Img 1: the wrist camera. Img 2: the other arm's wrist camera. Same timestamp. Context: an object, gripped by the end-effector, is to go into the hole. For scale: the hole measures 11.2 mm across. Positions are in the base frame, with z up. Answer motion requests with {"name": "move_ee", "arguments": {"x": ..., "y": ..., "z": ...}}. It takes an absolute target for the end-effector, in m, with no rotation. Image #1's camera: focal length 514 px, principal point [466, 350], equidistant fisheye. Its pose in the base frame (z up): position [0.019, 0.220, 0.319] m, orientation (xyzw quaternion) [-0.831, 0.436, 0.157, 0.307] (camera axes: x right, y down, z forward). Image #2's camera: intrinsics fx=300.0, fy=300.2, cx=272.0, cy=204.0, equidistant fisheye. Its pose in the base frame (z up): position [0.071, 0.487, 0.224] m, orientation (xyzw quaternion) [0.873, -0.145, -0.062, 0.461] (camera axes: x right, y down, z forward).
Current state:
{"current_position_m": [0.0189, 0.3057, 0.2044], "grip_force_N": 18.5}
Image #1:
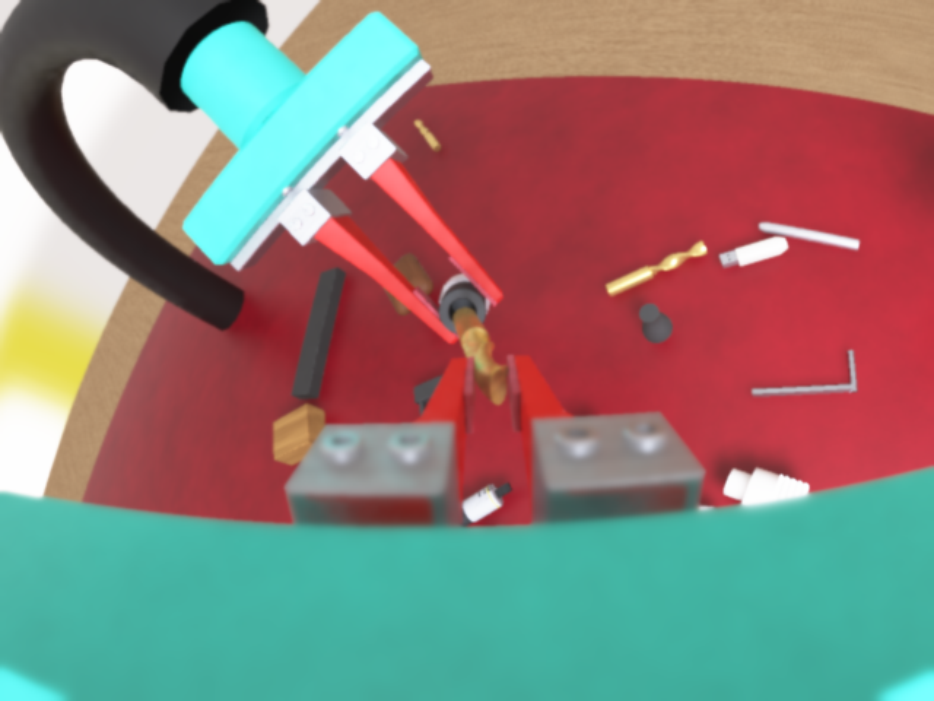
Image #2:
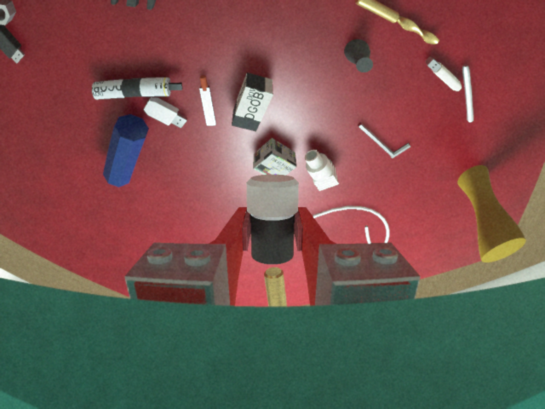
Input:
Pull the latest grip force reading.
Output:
18.5 N

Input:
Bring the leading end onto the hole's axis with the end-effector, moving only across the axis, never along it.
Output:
{"name": "move_ee", "arguments": {"x": 0.0187, "y": 0.3067, "z": 0.2055}}
